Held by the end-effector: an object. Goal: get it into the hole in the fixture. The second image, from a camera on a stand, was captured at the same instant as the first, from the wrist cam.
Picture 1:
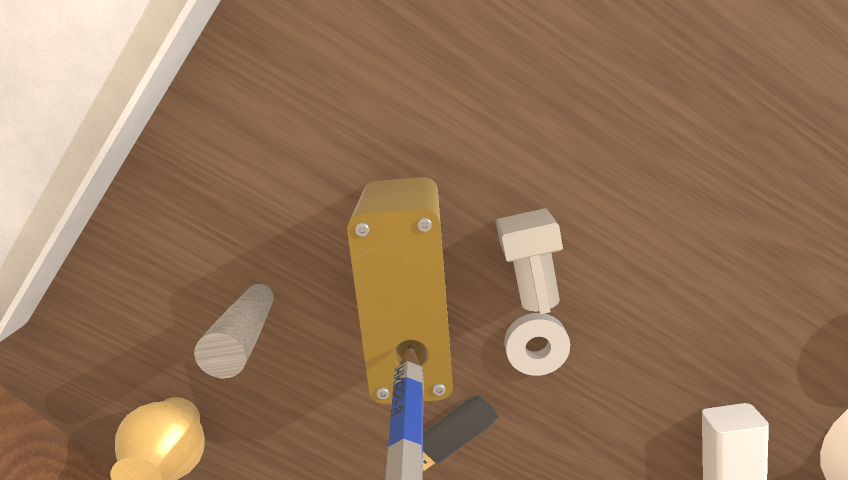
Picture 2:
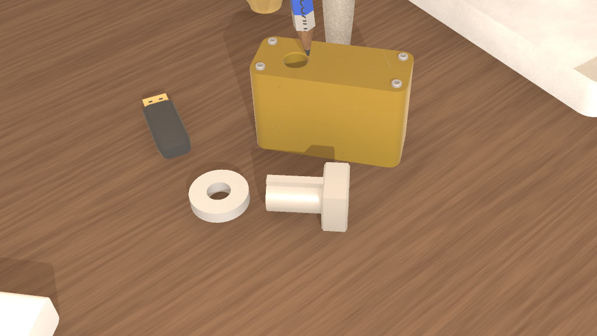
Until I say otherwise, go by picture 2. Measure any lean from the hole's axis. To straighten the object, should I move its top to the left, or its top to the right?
Top to the right
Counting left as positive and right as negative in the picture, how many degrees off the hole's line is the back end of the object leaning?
5°
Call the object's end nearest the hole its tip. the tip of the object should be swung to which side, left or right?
left
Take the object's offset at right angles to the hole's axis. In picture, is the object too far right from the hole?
Yes
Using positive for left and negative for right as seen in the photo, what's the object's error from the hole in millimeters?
-6.3 mm
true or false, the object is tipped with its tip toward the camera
true
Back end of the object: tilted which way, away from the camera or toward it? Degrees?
Away from the camera, 2°
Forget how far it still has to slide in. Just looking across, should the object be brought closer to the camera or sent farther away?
farther away
